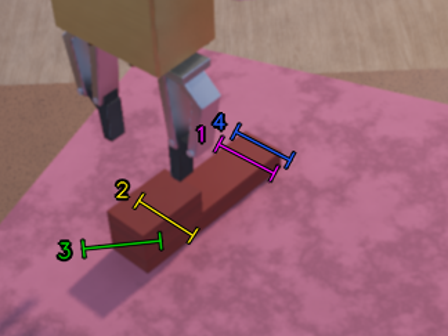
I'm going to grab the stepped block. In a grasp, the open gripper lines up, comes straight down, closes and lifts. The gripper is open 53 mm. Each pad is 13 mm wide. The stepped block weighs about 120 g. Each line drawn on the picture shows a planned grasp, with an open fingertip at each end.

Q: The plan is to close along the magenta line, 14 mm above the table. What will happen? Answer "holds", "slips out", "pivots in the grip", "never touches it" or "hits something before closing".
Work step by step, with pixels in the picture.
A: Open fingertips: (218, 144) and (274, 173)
Way in: clear.
The fingers overlap it by 4 mm from their tips.
Width at the pads: 35 mm
Once gripped, the pads press on it head-on.
Weight: about 120 g
Center of mass: (185, 202), 64 mm horizontally from the middle of where it's gripped
The pads can hold that.
Answer: holds
